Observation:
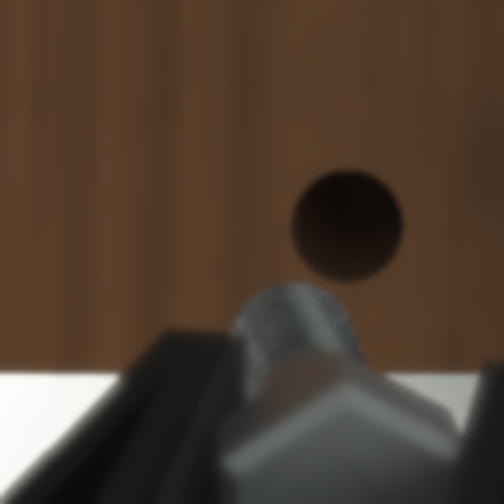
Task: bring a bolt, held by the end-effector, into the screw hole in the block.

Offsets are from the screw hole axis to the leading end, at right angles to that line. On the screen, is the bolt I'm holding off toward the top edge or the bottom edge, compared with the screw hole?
bottom
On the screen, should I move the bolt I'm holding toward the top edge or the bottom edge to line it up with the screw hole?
top
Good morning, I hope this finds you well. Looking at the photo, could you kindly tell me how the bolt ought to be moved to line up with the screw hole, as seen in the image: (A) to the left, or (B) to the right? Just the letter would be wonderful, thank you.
B
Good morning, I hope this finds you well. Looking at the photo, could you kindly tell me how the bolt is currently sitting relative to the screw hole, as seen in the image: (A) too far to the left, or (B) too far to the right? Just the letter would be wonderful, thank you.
A
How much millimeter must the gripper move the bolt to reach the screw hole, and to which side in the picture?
1 mm to the right
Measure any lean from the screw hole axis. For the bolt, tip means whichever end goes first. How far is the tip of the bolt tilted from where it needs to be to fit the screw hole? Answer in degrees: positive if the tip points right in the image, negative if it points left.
-11°
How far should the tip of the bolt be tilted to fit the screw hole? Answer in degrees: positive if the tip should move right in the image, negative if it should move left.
+11°
